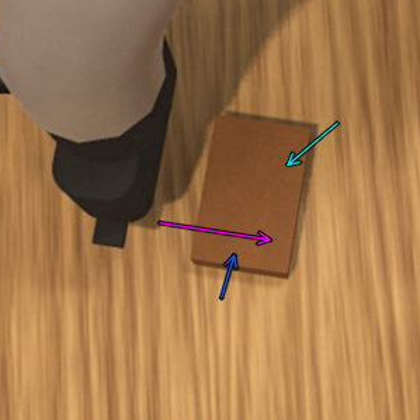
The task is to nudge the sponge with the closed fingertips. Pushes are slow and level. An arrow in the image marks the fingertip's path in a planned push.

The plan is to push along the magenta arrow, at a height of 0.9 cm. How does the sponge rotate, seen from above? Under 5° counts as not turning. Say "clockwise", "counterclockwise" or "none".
counterclockwise

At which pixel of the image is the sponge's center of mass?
[252, 197]

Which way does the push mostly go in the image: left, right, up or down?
right
